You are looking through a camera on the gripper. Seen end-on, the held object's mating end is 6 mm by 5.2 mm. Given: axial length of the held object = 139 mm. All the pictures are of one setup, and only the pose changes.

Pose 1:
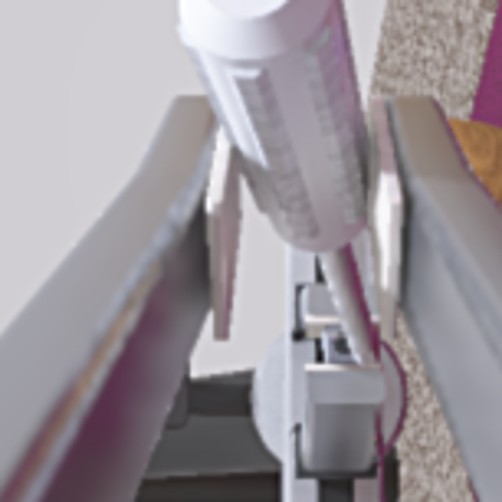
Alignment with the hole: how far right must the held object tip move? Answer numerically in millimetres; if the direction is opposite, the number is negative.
-3.7

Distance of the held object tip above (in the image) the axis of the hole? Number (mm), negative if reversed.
-3.3

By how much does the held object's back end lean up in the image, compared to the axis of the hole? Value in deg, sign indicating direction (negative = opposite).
14

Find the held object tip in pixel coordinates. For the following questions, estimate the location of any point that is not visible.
[366, 353]

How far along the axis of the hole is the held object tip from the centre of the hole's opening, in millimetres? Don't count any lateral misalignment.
Can't tell exactly when looking along the axis: probably 15 to 41 mm. A look from the side would settle it.

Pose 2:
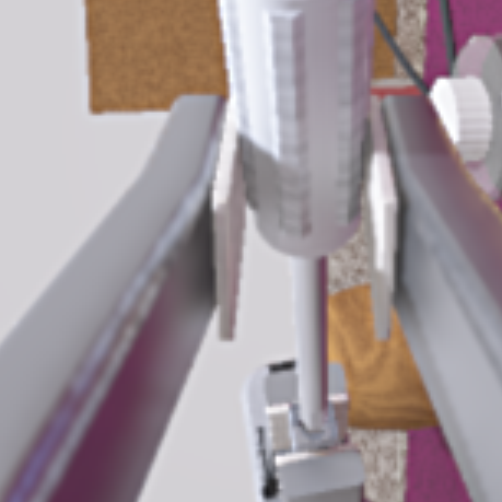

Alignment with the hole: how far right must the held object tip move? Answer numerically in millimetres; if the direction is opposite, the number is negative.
-0.2

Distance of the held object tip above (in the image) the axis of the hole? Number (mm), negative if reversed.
-2.0

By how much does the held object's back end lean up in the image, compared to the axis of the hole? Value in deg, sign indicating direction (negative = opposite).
7

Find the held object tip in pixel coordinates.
[314, 417]

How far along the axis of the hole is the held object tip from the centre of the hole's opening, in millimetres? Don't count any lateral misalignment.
Can't tell exactly when looking along the axis: probably 5 to 29 mm. A look from the side would settle it.

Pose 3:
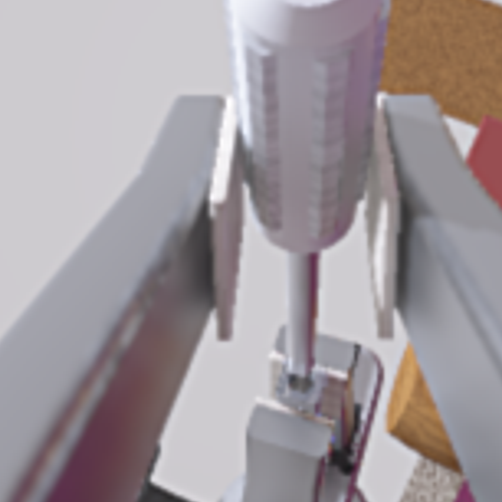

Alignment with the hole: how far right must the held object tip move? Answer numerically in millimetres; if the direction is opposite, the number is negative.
0.0

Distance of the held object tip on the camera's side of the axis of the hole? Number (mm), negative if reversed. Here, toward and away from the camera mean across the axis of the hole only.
-0.1

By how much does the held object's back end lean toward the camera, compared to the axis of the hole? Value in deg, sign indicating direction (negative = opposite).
0

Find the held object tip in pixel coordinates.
[301, 364]

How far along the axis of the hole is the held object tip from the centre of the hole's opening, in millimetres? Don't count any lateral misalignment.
Can't tell exactly from this far: probably 6 to 31 mm. A closer look would settle it.

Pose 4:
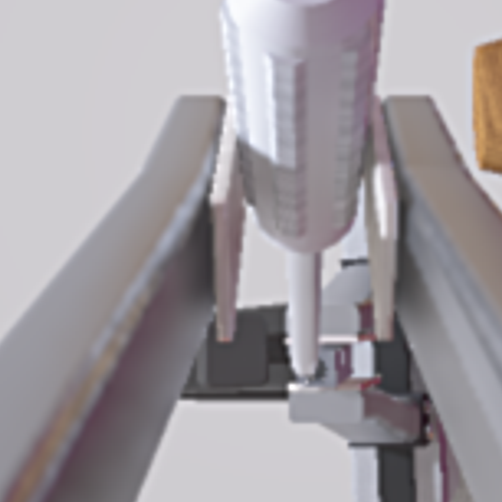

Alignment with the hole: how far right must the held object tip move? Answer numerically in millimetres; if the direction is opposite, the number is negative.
-4.1

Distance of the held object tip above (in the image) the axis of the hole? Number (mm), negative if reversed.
5.2

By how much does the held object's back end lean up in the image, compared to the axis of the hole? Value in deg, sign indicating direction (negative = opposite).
24

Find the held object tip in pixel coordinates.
[305, 364]

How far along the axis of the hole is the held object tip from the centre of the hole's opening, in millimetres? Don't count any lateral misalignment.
Can't tell exactly from this far: probably 22 to 48 mm. A closer look would settle it.

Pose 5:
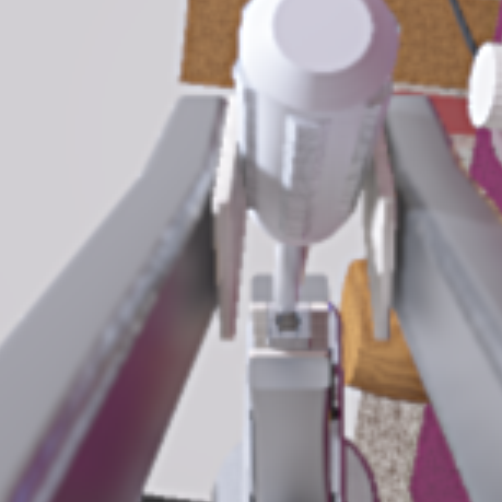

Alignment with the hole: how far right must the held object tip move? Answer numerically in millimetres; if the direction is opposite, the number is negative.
0.5

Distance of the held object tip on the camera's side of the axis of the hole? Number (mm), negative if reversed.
-1.2

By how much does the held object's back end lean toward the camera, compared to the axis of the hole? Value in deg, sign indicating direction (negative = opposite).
9

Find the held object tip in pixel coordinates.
[286, 302]

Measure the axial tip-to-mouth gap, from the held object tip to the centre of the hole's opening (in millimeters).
8.5 mm

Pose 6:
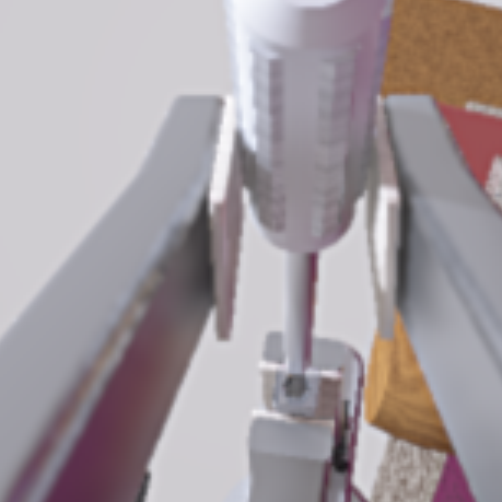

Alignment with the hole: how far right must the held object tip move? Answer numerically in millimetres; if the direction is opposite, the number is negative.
-0.4

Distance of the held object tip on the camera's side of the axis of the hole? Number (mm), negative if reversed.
-2.4

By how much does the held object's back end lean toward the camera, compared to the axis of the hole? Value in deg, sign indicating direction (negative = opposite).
0

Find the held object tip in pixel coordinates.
[298, 363]

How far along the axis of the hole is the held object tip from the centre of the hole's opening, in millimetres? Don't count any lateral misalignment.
Can't tell exactly from this far: probably 3 to 28 mm. A closer look would settle it.

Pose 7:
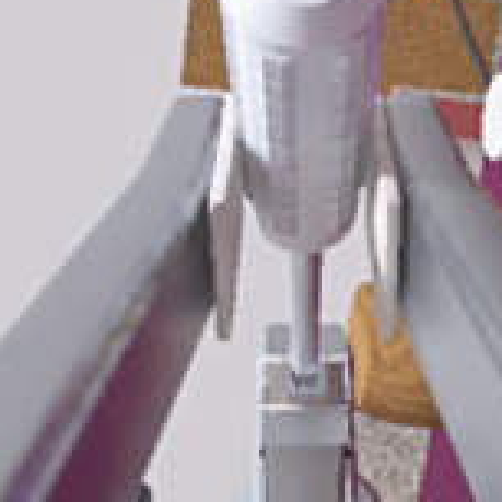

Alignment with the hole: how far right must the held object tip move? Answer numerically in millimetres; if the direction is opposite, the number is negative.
0.0

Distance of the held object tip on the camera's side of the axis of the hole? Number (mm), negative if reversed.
0.0

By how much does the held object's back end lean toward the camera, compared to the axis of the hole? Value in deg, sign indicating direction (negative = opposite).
0

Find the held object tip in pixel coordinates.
[305, 364]

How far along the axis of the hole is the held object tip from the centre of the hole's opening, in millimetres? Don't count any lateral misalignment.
Can't tell exactly from this far: probably 1 to 26 mm. A closer look would settle it.

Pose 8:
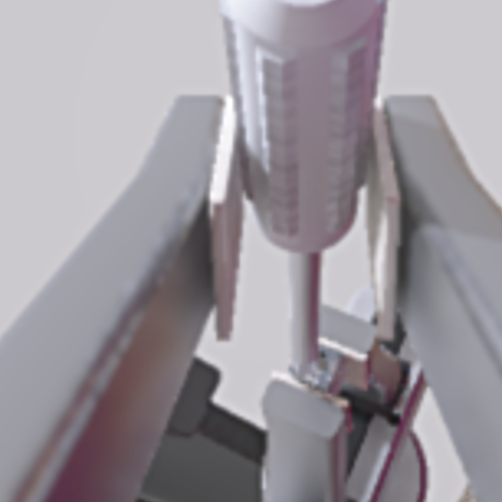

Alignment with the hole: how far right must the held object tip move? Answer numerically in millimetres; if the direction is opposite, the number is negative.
1.1

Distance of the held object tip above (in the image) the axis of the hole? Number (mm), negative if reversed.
-2.8

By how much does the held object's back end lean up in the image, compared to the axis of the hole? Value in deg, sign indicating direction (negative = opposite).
6

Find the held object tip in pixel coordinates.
[305, 364]

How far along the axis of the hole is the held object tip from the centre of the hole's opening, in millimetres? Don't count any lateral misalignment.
Can't tell exactly when looking along the axis: probably 5 to 31 mm. A look from the side would settle it.
